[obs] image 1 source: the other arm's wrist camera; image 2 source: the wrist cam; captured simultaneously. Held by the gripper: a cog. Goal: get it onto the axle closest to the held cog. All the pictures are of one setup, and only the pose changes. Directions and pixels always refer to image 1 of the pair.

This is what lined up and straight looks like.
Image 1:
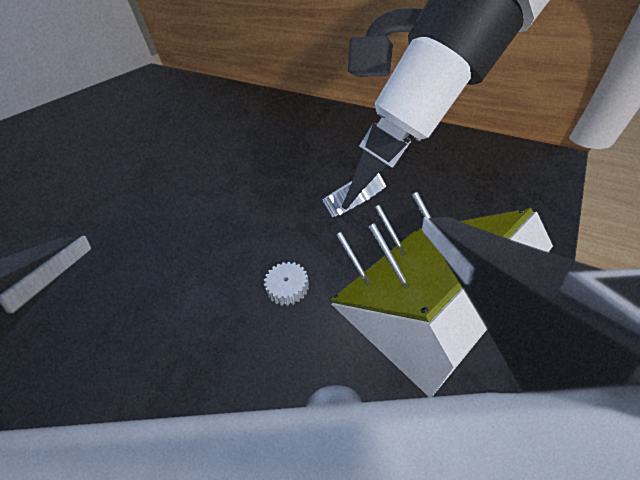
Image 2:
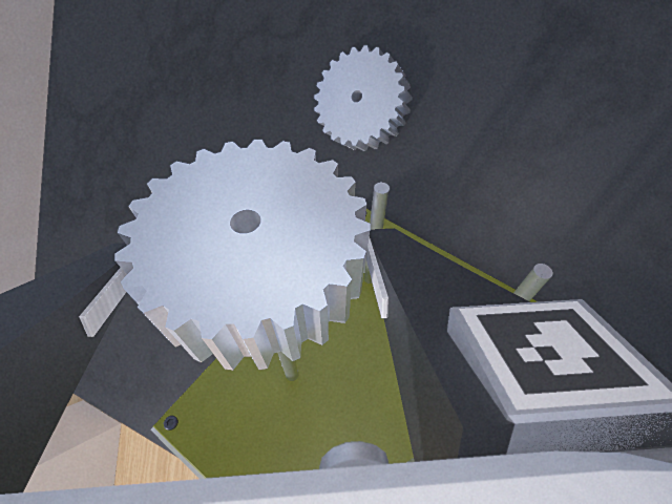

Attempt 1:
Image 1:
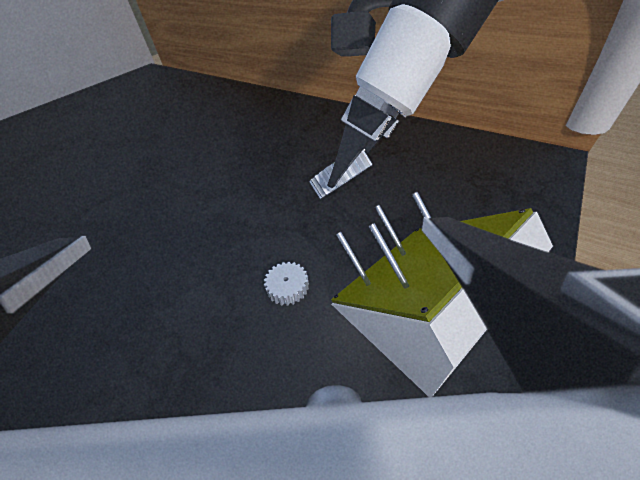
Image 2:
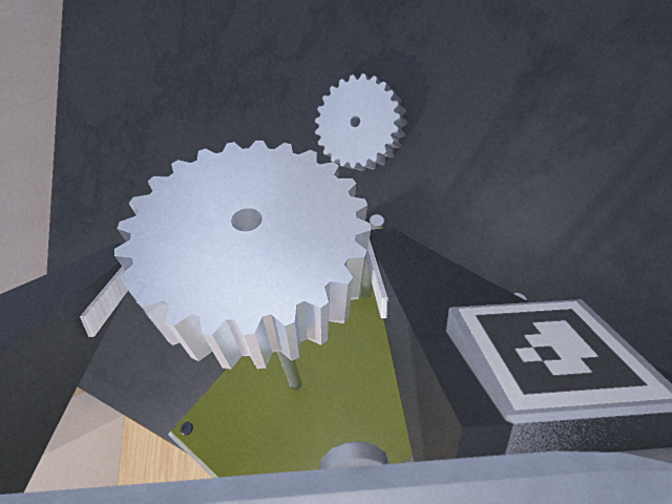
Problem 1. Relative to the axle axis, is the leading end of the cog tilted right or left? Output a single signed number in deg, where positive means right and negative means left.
2.6
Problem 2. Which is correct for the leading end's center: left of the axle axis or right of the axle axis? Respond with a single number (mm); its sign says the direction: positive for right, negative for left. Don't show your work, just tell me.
-1.1
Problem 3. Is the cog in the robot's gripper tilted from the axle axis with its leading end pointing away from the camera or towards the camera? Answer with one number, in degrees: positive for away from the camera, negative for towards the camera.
-2.3
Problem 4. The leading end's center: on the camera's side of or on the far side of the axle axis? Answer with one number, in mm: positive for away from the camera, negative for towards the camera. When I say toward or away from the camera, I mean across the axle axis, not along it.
0.3
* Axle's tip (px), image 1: [371, 224]

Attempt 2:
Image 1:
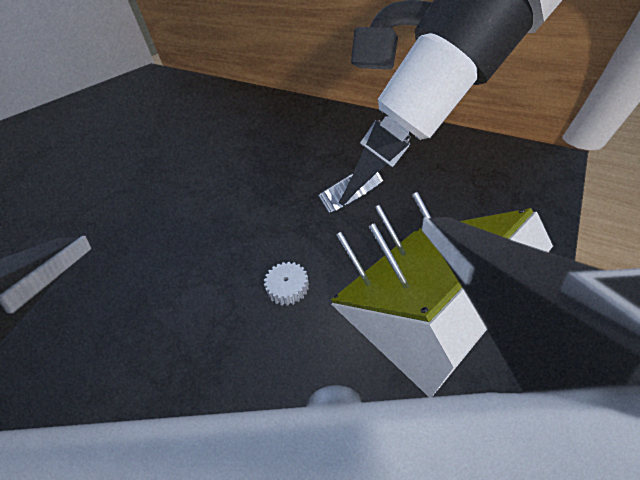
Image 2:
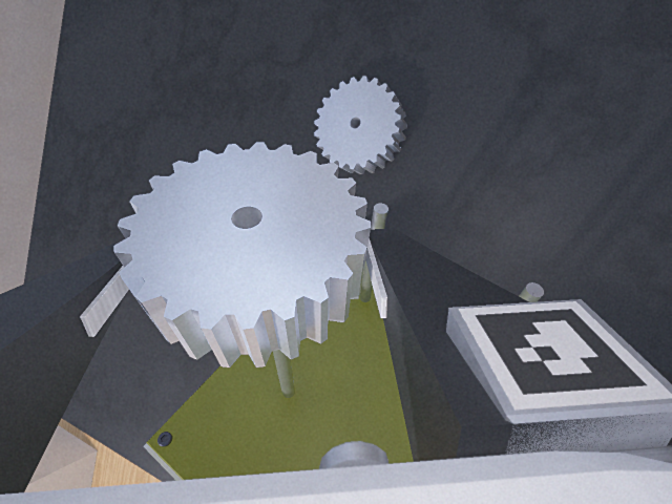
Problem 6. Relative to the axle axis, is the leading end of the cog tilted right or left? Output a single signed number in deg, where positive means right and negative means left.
0.5
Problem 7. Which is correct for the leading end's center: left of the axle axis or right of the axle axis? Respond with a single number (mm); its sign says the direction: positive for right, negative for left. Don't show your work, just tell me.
-0.4
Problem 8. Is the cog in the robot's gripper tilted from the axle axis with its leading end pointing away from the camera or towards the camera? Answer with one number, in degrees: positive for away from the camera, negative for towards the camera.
0.4
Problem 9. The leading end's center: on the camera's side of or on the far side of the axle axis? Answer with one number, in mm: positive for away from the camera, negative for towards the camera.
-1.8
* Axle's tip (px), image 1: [371, 224]

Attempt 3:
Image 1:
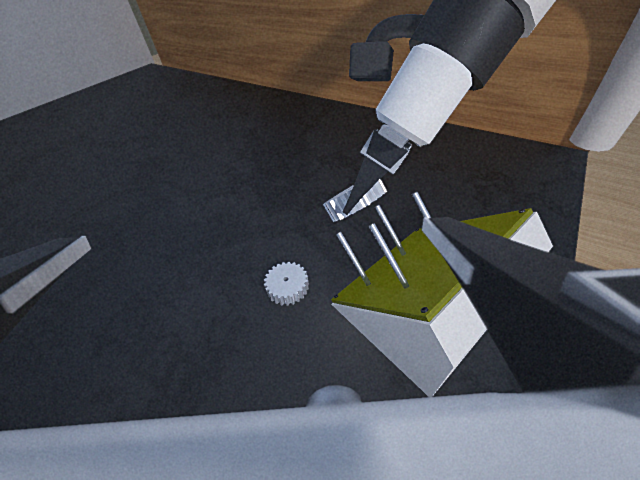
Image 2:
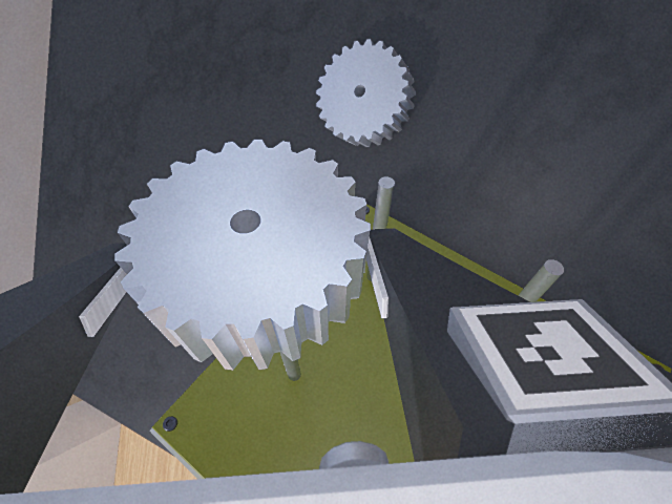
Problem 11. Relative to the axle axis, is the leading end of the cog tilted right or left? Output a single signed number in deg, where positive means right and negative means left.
0.0
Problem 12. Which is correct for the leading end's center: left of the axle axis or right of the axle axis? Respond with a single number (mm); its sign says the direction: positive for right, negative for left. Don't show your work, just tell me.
-1.4
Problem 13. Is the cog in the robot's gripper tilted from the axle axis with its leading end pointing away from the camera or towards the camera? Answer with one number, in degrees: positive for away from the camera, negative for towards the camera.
0.0
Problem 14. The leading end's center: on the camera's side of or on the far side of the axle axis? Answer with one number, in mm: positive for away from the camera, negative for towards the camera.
-0.9
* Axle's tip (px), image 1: [371, 224]

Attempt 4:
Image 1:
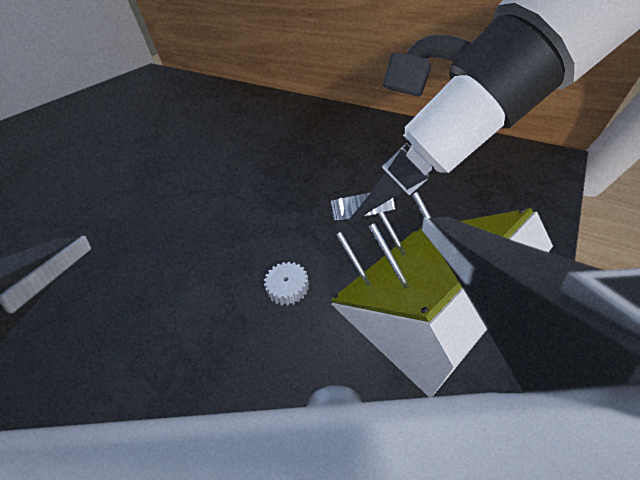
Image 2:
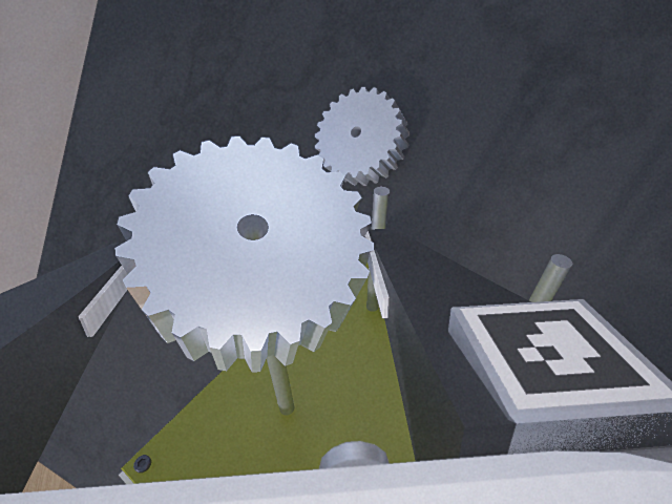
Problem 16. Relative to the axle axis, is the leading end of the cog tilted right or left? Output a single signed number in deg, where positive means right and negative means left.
-19.0
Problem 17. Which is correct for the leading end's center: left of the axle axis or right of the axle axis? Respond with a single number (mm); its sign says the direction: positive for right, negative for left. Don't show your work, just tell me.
-1.2
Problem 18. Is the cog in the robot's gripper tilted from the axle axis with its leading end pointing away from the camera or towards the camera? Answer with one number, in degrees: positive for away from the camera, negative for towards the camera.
-5.0
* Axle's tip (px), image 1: [371, 224]
